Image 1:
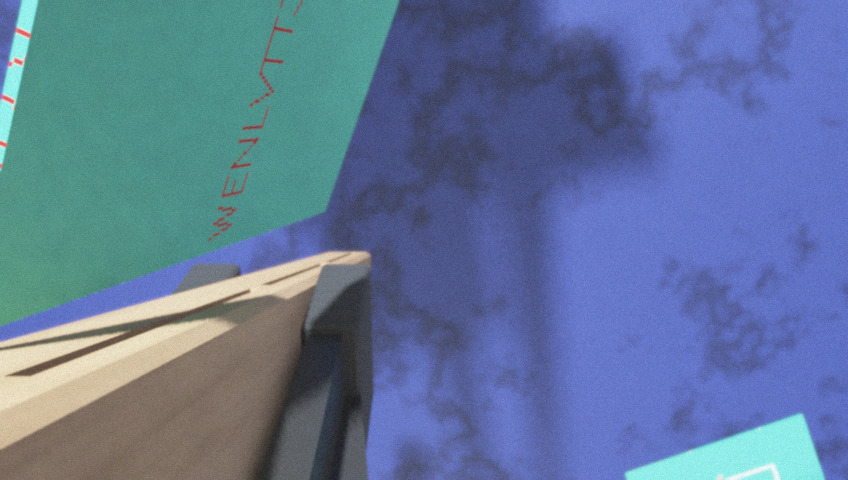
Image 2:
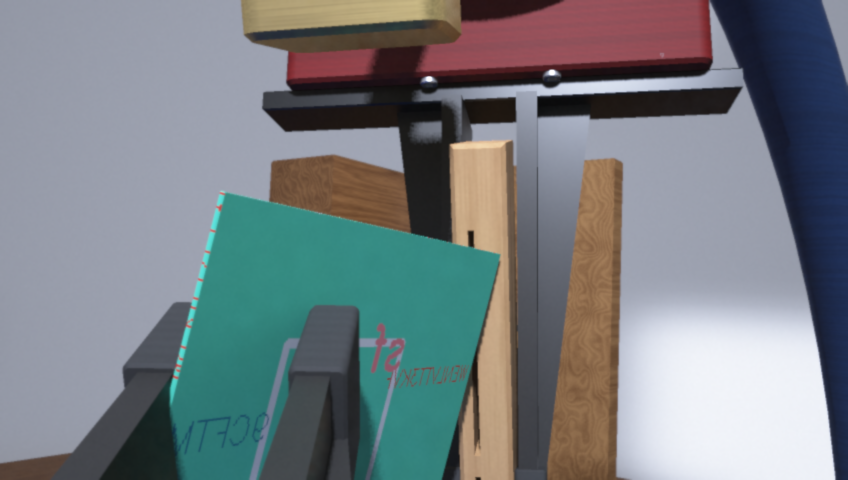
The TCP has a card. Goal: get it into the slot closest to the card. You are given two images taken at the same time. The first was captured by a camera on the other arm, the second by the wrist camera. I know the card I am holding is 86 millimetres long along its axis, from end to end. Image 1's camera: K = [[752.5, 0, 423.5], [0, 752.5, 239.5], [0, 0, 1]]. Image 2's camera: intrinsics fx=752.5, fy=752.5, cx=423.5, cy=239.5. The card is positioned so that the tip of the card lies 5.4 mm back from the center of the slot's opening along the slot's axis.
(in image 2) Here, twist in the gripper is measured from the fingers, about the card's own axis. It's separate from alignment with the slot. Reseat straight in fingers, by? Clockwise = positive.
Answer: -16°

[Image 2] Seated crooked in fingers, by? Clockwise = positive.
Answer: +16°

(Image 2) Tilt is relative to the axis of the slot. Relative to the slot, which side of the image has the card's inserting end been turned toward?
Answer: Right

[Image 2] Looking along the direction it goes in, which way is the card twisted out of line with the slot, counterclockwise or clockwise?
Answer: It's twisted 14° clockwise out of line.

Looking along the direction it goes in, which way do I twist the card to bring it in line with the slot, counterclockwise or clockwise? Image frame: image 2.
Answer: Twist it 14° counterclockwise.

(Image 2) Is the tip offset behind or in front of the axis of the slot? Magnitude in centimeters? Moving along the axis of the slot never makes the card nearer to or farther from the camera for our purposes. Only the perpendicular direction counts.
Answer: 0.37 cm behind

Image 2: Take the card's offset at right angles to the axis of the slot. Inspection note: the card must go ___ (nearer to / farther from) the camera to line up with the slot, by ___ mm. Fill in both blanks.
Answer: Nearer to, 3.7 mm

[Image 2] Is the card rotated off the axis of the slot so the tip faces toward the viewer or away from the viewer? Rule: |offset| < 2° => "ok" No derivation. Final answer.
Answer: Away

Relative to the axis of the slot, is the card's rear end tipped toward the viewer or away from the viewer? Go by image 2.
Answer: Toward
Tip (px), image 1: [205, 252]
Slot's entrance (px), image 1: [185, 314]
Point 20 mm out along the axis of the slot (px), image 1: [184, 89]
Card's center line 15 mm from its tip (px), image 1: [251, 101]
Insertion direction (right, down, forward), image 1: [0.00, 1.00, 0.02]
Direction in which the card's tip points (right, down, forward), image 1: [-0.35, 0.90, 0.27]
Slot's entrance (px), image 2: [474, 345]
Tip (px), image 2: [469, 368]
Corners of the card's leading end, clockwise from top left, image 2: [496, 259], [499, 260], [442, 476], [439, 475]
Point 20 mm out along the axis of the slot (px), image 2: [464, 372]
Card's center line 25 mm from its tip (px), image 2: [412, 372]
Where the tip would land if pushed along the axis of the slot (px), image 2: [471, 361]
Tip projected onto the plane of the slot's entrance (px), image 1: [205, 309]

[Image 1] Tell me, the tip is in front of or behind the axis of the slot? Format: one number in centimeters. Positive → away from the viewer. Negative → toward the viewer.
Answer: +0.34

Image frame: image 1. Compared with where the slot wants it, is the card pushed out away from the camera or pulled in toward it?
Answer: Pushed out
